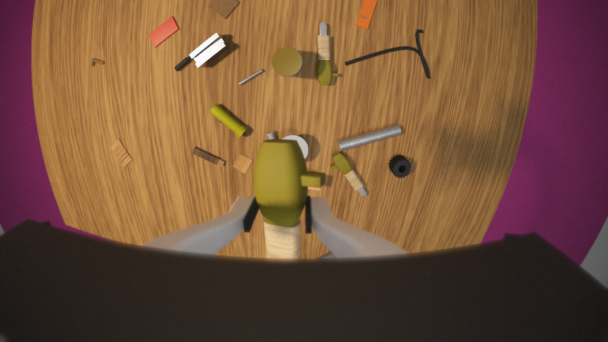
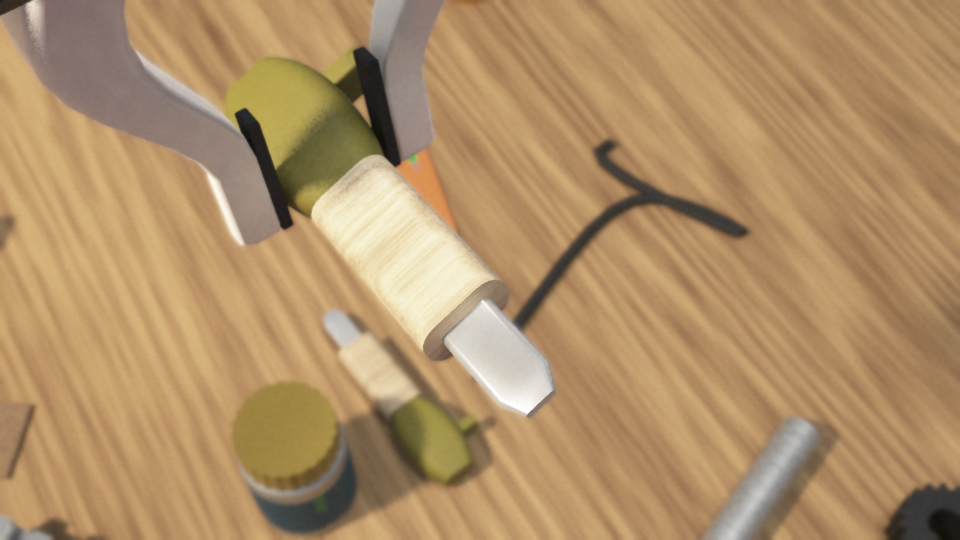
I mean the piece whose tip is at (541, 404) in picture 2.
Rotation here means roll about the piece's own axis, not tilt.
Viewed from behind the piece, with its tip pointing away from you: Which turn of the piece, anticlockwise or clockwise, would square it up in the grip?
Anticlockwise
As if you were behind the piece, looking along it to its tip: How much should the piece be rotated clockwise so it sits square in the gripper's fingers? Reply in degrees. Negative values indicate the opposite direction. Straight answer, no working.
-19.9
